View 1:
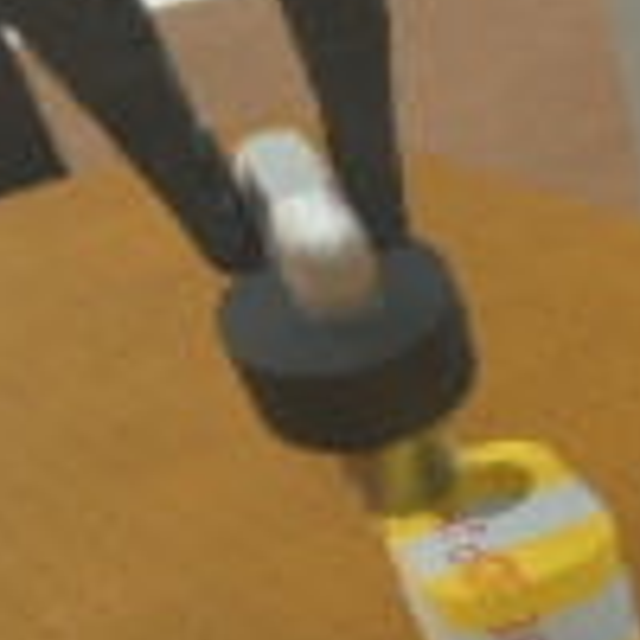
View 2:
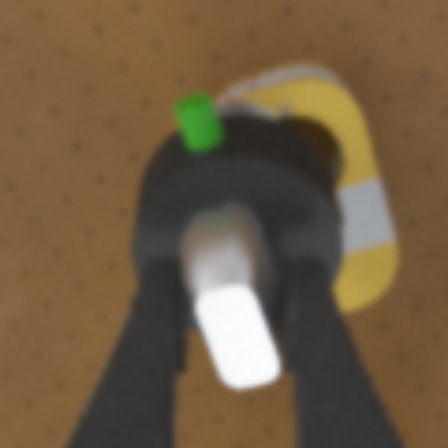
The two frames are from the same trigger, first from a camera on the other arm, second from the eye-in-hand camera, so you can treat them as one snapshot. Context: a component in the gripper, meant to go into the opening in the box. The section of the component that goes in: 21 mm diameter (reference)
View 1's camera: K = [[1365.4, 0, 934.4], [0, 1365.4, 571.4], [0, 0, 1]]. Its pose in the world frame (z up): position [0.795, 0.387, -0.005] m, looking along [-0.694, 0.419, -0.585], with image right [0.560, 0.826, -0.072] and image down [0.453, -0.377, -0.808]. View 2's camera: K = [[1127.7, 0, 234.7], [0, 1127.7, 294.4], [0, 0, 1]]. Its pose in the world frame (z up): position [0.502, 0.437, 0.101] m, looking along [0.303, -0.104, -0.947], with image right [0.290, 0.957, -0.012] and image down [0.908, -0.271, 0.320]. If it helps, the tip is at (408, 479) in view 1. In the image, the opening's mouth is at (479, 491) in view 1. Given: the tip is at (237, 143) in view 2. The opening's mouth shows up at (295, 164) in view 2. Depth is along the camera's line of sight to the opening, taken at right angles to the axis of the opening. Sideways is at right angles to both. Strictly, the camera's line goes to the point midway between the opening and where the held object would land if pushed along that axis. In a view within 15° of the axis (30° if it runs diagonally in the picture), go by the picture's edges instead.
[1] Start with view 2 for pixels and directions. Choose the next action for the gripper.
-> Tilt the component's tail end 15° up in the image, pivoting on its tip. Shift the component 12.5 mm right and 5.2 mm down in the image. Then guide it straight in.
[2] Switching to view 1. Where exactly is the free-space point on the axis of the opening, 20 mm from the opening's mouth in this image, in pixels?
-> (450, 400)
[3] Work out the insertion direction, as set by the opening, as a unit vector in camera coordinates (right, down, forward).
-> [0.07, 0.81, 0.59]
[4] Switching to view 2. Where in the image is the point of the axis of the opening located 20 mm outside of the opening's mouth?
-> (298, 185)
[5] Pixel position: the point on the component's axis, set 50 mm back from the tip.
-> (237, 269)
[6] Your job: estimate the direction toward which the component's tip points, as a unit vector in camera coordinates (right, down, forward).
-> [0.00, -0.56, 0.83]
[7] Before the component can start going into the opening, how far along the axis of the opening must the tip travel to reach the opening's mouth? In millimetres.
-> 2.8 mm
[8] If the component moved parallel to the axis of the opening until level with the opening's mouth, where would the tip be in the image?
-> (237, 140)
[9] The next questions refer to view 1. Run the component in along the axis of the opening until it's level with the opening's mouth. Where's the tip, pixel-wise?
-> (412, 491)
